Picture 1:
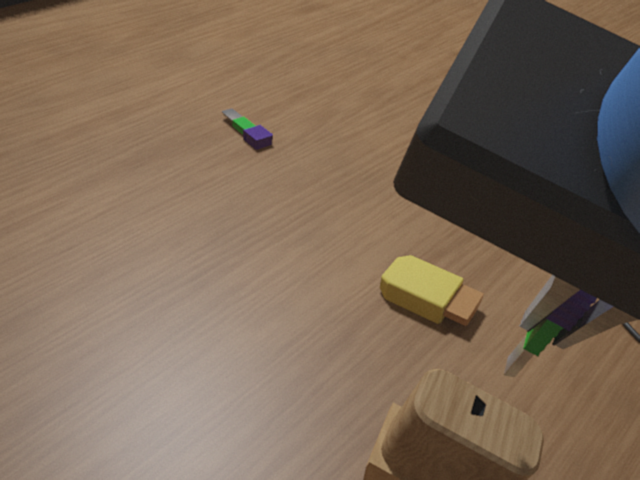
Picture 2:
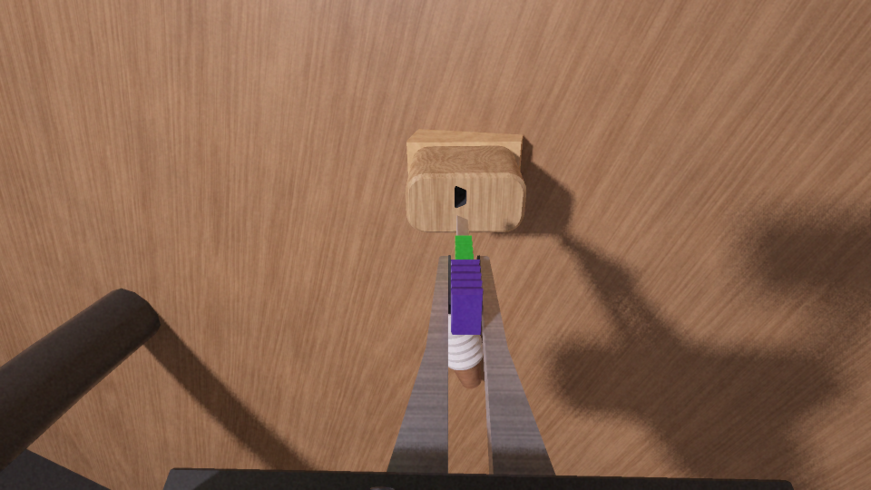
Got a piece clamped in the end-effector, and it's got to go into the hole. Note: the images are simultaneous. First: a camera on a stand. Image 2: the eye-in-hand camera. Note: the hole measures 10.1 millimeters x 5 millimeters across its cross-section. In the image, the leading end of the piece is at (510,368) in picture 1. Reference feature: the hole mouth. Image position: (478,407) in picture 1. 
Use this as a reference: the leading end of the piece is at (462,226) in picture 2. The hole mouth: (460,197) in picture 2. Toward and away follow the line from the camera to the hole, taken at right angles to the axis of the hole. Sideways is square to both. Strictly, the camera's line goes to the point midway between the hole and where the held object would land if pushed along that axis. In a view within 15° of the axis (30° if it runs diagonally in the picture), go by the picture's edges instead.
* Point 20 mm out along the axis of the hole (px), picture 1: (503,377)
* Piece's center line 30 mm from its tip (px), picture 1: (555,316)
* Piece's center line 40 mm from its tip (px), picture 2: (465,294)
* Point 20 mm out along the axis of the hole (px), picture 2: (461,219)
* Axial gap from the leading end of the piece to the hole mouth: 25 mm
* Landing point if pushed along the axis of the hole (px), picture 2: (460,197)
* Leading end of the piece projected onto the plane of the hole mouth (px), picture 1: (478,407)

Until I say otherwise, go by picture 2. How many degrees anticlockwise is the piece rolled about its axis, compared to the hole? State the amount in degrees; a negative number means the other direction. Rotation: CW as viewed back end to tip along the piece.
0.0

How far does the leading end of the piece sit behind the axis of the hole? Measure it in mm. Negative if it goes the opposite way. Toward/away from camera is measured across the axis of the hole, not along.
0

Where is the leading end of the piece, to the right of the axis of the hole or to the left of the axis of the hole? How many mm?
0 mm

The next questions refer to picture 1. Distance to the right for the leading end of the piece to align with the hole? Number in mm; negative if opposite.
0
